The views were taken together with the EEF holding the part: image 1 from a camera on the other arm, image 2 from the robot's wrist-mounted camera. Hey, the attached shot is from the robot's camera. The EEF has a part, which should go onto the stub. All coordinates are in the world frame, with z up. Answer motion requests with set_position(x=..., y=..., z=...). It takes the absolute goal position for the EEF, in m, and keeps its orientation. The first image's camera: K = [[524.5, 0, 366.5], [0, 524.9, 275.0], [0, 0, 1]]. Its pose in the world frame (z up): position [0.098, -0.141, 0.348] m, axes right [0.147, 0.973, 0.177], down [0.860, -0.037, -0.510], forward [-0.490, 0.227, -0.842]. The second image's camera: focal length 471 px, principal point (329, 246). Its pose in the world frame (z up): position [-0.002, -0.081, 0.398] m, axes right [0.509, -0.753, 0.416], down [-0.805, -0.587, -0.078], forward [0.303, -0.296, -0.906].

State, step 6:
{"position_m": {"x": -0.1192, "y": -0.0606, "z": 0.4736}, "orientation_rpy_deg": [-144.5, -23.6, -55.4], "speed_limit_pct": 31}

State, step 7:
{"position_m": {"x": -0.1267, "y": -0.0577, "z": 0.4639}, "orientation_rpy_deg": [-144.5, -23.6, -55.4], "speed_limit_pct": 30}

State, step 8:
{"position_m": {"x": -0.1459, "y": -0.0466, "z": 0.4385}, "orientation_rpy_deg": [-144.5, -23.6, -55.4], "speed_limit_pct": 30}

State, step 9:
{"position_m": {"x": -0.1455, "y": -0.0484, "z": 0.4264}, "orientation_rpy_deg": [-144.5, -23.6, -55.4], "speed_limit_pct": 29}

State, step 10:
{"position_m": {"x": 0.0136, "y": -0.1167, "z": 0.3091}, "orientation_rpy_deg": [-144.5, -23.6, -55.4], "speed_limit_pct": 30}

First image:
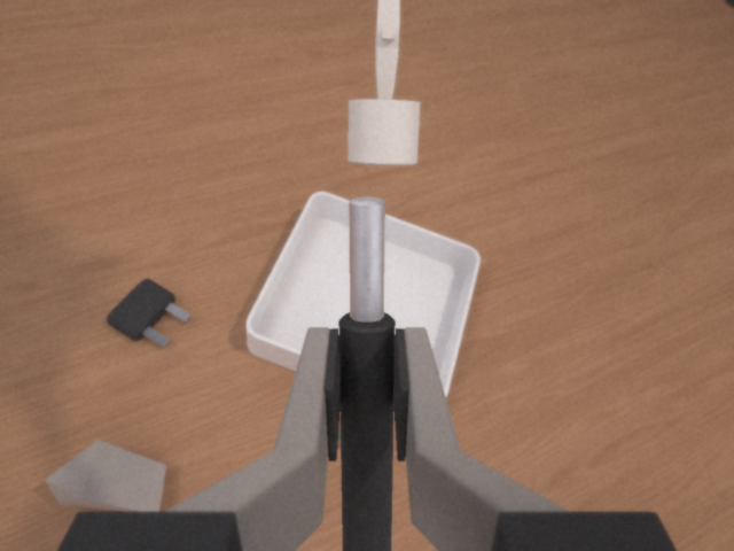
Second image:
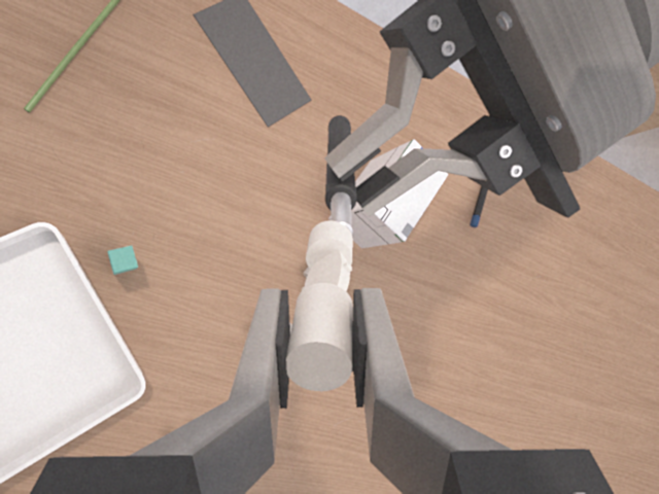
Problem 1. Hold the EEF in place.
set_position(x=0.0136, y=-0.1167, z=0.3091)
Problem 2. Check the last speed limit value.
30%
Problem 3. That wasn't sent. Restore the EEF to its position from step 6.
set_position(x=-0.1192, y=-0.0606, z=0.4736)
